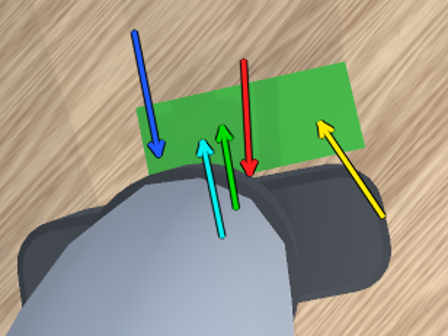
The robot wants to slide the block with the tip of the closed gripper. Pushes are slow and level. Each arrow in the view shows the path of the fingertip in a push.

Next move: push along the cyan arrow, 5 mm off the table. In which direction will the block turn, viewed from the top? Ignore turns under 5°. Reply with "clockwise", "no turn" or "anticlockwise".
clockwise

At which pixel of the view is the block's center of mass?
(253, 128)

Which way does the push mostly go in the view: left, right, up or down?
up
